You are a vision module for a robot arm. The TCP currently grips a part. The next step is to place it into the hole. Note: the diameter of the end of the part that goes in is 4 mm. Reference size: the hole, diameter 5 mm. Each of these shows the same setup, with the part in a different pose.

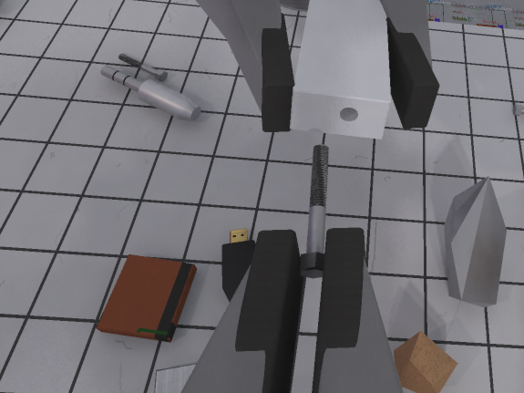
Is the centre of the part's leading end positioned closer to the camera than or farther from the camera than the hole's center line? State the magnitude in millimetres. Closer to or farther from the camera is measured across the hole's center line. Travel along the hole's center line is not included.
farther, 1.8 mm
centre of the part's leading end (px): (321, 147)
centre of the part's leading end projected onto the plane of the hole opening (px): (324, 117)

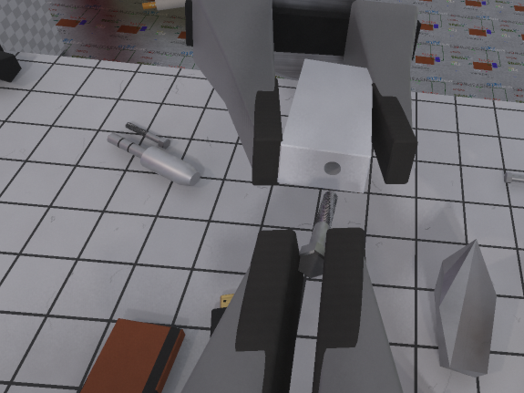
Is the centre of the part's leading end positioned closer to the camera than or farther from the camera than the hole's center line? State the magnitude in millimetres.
farther, 1.5 mm
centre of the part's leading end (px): (330, 197)
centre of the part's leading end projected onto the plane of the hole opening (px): (333, 172)

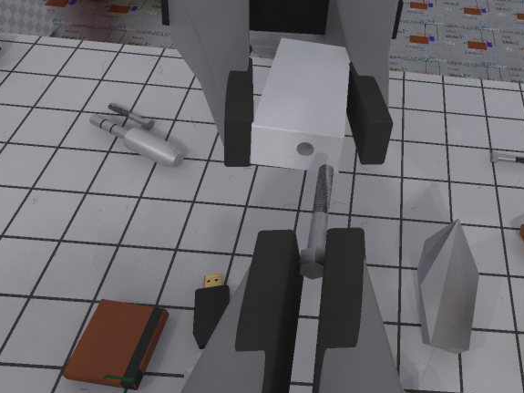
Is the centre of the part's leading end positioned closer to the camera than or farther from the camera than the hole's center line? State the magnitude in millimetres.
closer, 3.3 mm
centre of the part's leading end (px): (326, 169)
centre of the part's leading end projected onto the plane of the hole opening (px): (329, 143)

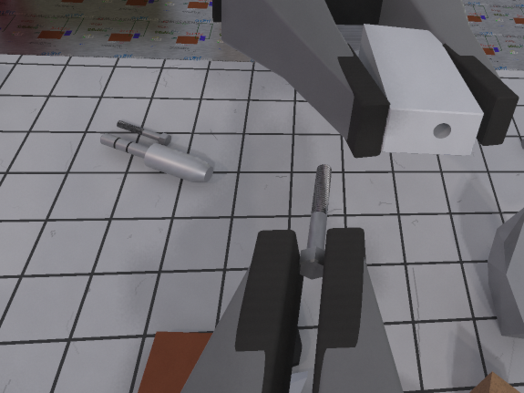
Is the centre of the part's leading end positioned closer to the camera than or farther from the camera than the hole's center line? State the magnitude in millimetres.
farther, 1.4 mm
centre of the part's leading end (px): (324, 169)
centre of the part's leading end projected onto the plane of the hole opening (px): (324, 166)

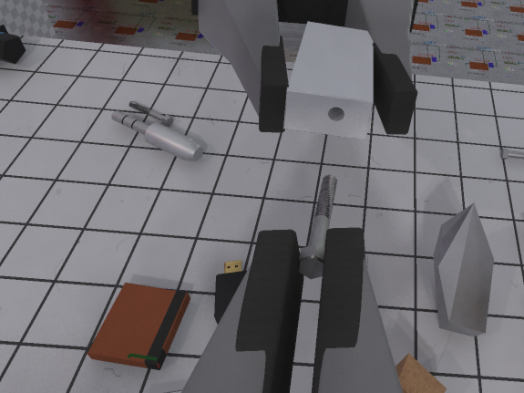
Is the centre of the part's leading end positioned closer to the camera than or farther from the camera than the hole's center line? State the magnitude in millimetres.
farther, 6.4 mm
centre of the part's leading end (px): (329, 180)
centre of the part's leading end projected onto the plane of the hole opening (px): (335, 131)

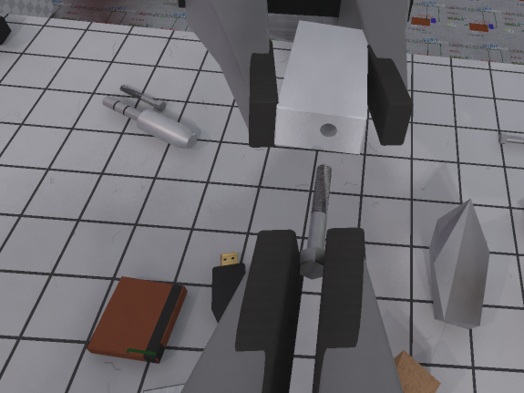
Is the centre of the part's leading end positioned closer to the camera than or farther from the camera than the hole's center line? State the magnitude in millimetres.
0.0 mm
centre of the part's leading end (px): (324, 169)
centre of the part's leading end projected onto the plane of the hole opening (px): (328, 130)

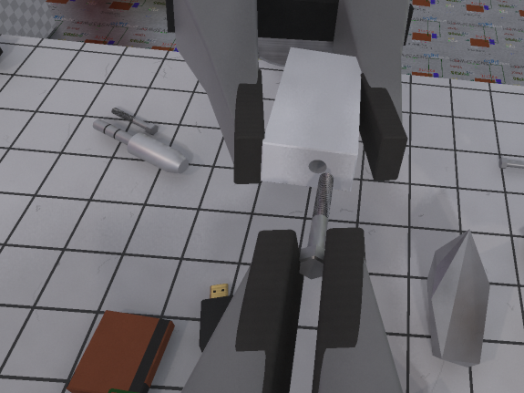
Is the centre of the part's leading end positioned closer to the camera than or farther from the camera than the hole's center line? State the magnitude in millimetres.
closer, 0.6 mm
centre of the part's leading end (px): (326, 178)
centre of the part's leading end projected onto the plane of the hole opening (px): (327, 166)
